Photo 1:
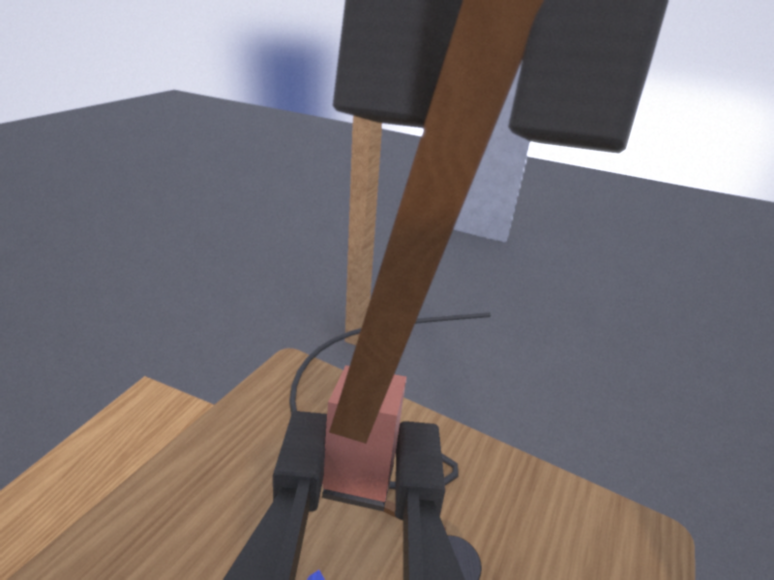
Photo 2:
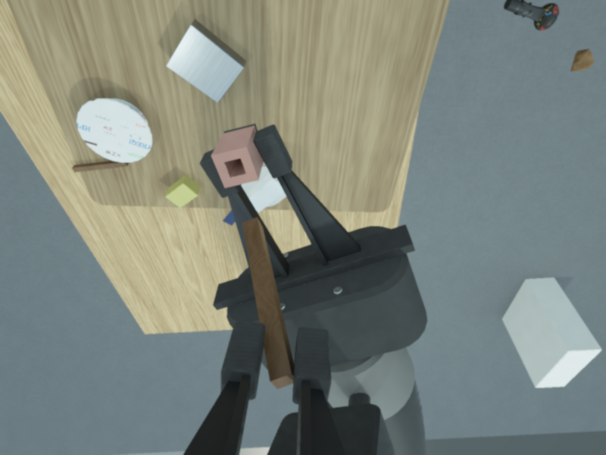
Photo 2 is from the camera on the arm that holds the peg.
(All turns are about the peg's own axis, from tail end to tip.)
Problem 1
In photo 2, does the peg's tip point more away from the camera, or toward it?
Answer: Away
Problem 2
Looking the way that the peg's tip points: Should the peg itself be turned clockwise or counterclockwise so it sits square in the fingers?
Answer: Clockwise
